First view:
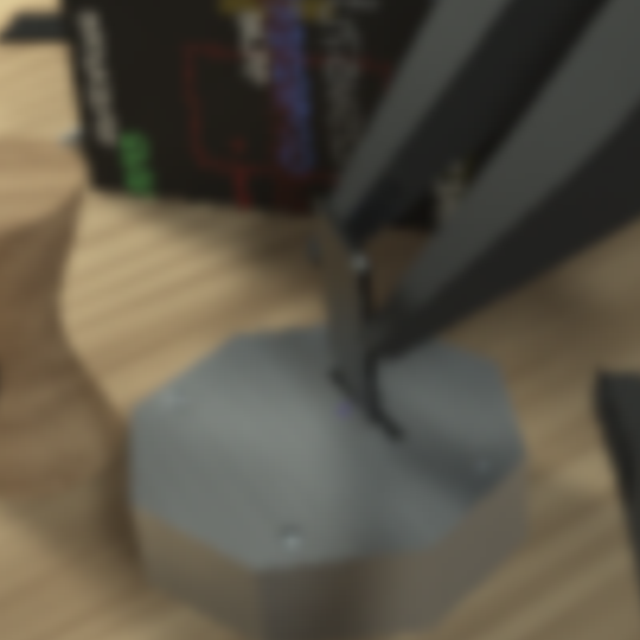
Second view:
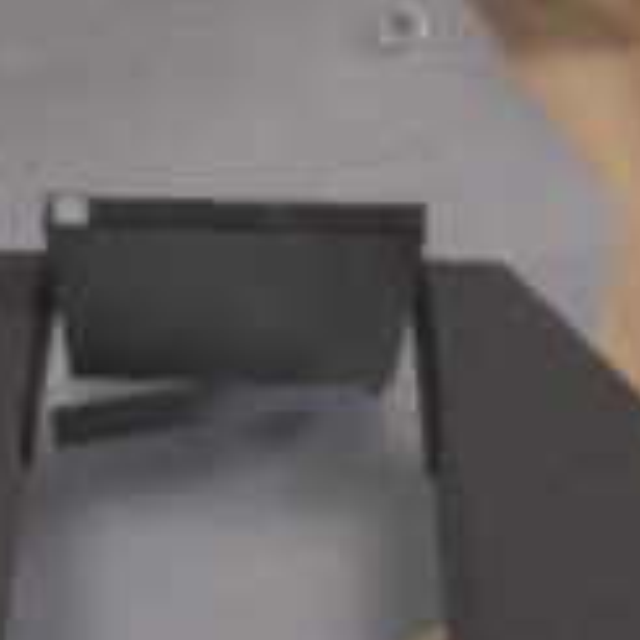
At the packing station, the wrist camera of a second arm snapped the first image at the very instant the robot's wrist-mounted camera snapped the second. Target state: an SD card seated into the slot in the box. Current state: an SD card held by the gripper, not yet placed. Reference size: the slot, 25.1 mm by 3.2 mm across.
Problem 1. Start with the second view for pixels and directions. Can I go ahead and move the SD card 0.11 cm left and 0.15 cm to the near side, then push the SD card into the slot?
Not yet. Turn the SD card 11° counterclockwise, as seen from its rear end. Then make that move, and push it straight in.
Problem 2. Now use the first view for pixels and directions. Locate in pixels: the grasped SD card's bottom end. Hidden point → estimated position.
(354, 387)
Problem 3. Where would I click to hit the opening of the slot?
(365, 403)
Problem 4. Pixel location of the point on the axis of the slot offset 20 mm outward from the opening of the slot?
(358, 309)
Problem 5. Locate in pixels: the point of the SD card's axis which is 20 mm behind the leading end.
(346, 292)
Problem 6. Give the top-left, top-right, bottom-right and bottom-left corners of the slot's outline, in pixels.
(324, 372), (339, 366), (408, 436), (392, 442)
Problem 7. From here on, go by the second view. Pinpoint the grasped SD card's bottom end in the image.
(232, 370)
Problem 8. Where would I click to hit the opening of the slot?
(217, 401)
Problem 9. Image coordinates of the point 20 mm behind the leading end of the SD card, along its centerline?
(234, 279)
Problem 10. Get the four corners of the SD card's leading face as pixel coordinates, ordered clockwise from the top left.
(71, 354), (393, 360), (393, 387), (70, 381)
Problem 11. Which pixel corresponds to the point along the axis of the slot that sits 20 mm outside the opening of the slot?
(217, 314)
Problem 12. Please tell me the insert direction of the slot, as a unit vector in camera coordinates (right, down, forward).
[-0.06, 0.34, 0.94]
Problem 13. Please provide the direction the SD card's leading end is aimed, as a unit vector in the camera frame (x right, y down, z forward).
[-0.06, 0.34, 0.94]
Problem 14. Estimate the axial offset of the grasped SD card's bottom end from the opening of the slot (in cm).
0.31
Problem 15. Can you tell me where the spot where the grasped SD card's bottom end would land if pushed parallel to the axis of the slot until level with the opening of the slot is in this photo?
(232, 383)
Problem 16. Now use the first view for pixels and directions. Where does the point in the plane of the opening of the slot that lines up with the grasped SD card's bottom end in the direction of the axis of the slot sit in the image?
(355, 401)
